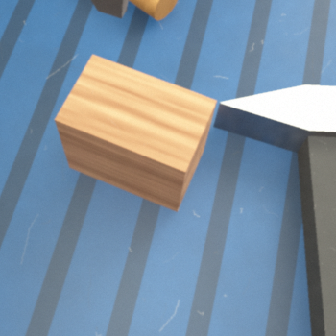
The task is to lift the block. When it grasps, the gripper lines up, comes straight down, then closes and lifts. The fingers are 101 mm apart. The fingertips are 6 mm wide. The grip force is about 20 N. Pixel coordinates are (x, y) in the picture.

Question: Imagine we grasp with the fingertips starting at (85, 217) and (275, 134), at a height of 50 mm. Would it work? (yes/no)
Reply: no
